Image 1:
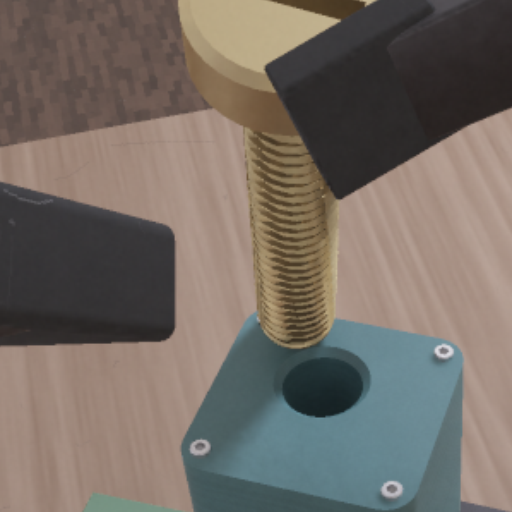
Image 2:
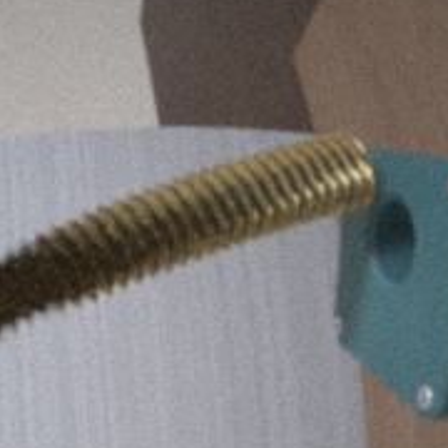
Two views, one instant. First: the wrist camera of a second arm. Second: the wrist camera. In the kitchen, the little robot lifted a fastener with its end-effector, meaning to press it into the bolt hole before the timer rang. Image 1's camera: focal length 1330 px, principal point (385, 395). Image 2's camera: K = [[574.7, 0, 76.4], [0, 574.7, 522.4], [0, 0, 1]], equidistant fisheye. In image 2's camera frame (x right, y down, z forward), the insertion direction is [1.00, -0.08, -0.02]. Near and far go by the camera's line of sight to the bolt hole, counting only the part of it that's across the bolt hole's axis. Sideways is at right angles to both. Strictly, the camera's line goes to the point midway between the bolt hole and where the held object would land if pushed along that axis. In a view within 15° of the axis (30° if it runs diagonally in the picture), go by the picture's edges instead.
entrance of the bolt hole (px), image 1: (322, 381)
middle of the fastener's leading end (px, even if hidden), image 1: (296, 315)
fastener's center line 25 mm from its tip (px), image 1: (295, 268)
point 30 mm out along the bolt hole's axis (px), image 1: (314, 292)
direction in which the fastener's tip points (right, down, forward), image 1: [-0.05, 0.39, 0.92]
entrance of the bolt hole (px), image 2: (388, 240)
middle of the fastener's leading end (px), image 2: (352, 168)
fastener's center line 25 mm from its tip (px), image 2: (269, 192)
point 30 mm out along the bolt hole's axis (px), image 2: (271, 233)
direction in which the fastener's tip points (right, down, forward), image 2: [0.91, -0.41, -0.06]
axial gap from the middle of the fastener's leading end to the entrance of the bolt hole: 4.4 mm
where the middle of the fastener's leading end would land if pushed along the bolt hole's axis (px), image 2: (368, 170)
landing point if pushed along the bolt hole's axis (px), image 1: (297, 328)

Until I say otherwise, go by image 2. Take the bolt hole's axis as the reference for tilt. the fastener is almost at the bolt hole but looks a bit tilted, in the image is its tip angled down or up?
its tip is angled up.

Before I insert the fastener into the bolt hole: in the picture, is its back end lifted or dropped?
Dropped

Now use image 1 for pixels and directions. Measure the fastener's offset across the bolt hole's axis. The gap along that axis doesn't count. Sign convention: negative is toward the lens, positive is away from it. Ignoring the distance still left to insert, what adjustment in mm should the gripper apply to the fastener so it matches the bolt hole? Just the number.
-19.5

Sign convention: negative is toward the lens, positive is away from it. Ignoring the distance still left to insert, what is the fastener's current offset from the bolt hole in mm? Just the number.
19.5

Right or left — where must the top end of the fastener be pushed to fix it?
It must be pushed to the left.

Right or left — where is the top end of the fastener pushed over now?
It is pushed over to the right.
